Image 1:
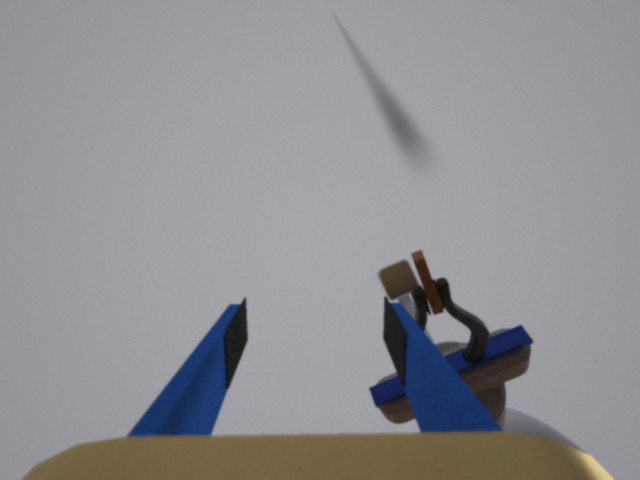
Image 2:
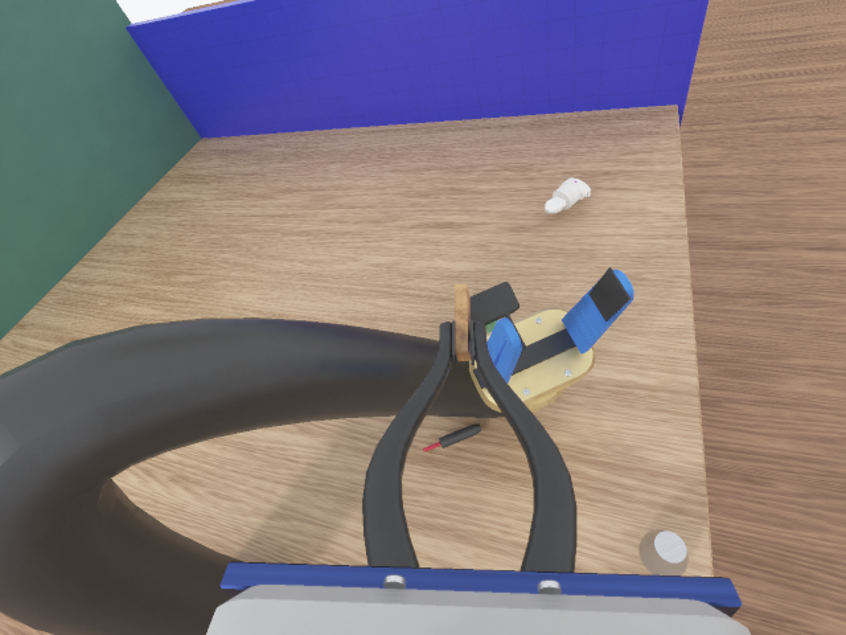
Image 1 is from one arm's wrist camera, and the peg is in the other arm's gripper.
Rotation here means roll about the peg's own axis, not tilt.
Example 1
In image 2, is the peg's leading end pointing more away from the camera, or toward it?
Away
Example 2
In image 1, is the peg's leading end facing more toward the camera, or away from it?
Toward
